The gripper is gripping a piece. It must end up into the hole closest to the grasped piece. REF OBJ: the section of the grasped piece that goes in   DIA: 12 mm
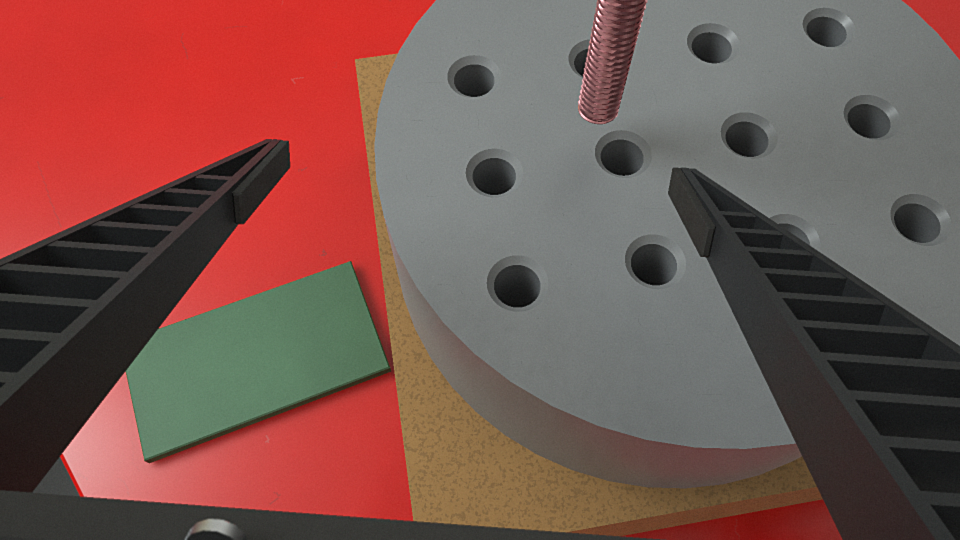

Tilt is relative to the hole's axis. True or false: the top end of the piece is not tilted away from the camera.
False

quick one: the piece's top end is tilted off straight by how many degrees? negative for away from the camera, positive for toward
-4°

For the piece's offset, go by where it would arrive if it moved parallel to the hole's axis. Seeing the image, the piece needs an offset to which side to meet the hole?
The right

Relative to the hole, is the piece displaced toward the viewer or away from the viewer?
Away from the viewer

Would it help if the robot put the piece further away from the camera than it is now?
No
